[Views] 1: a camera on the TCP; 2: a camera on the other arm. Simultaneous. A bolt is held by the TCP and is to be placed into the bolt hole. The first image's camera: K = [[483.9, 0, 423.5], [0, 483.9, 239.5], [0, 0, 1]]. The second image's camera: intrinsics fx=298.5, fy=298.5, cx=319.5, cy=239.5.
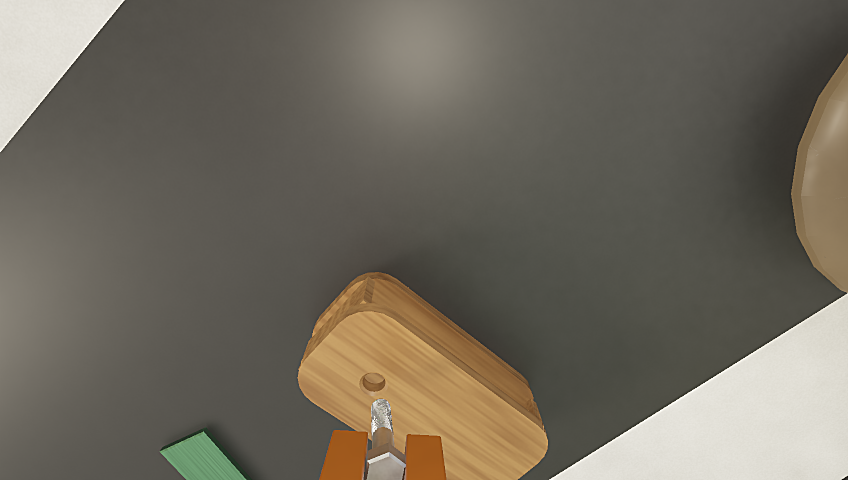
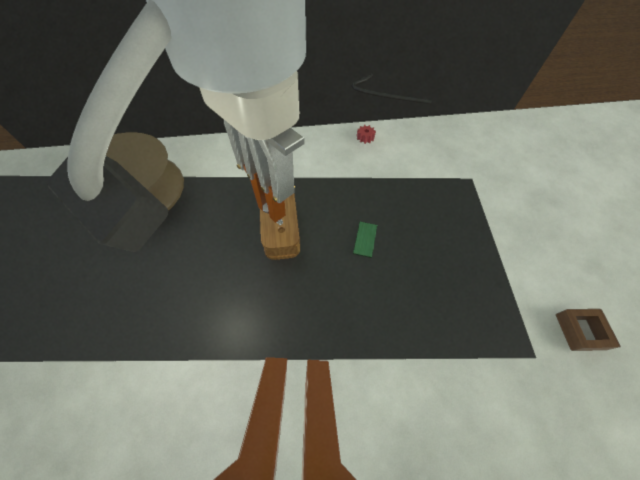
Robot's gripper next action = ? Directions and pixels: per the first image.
Tilt the bolt's back end 4° left and 17° away from the camera, pivoting on its tip. Shift the bolt 3.0 mm left and 2.1 mm towards the camera. Then guide it straight in.
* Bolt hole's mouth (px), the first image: x=373, y=384
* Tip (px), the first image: x=380, y=407
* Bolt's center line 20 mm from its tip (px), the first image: x=382, y=439
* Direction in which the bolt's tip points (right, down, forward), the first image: [-0.12, -0.09, 0.99]
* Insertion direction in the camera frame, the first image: [-0.02, -0.37, 0.93]
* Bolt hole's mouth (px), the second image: x=281, y=229
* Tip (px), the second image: x=280, y=222
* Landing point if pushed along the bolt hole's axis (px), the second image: x=281, y=226
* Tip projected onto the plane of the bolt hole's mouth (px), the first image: x=382, y=390
